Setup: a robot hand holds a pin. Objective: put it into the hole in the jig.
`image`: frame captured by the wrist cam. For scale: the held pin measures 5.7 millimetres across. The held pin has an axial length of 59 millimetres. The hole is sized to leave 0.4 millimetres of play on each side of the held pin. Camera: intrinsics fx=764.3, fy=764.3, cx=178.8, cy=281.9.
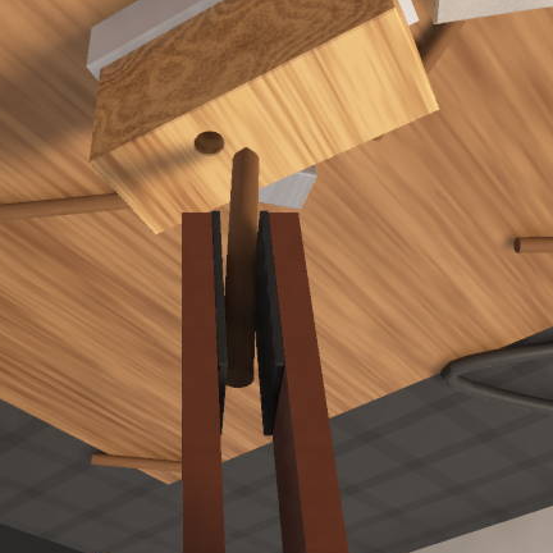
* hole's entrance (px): (209, 143)
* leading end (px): (246, 149)
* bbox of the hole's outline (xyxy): [194, 131, 223, 155]
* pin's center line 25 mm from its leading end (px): (242, 232)
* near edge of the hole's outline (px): (208, 131)
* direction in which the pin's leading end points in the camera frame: [0.08, -0.75, 0.65]
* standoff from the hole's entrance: 5.0 mm
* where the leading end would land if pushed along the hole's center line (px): (245, 135)
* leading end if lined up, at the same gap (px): (209, 158)
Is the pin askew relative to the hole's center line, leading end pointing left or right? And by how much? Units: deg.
5° right
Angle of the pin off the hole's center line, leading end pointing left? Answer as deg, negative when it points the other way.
-5
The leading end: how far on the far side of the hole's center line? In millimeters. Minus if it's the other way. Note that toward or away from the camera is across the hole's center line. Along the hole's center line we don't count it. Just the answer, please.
-1.5
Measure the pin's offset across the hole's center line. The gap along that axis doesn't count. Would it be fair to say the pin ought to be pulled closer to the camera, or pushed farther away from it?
pushed
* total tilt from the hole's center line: 5°
